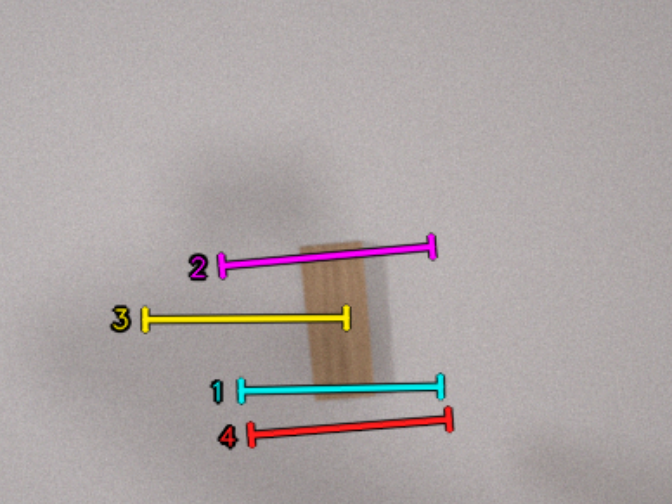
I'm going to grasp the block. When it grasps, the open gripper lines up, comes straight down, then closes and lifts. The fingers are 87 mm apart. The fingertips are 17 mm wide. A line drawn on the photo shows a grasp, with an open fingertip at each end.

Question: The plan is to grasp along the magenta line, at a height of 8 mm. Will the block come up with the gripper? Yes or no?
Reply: Yes
